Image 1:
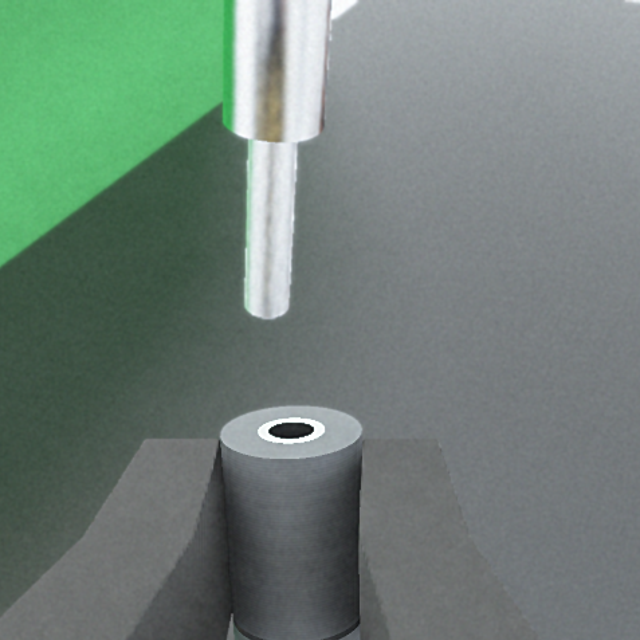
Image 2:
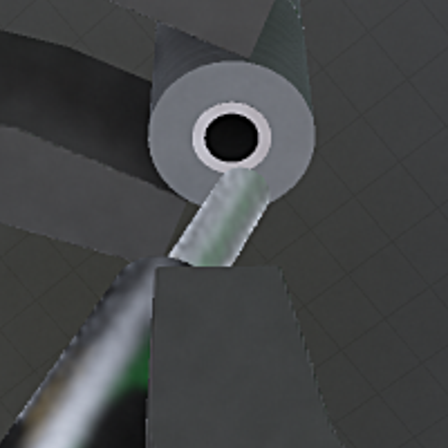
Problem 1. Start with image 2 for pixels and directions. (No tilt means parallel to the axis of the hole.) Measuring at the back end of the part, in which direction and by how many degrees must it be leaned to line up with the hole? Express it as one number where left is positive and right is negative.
-17°
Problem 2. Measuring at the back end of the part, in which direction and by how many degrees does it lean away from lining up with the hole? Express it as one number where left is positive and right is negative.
+17°
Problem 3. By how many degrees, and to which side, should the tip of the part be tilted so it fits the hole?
17° to the left
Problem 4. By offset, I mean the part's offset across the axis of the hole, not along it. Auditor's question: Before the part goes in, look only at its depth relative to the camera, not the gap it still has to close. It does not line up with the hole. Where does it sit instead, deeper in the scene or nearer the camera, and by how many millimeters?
Nearer the camera, 1.6 mm
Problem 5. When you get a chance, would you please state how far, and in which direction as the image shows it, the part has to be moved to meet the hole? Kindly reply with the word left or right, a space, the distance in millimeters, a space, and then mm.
left 1.0 mm
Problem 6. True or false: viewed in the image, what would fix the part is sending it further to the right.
False
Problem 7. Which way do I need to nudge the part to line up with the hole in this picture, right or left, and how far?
Left, 1.0 mm
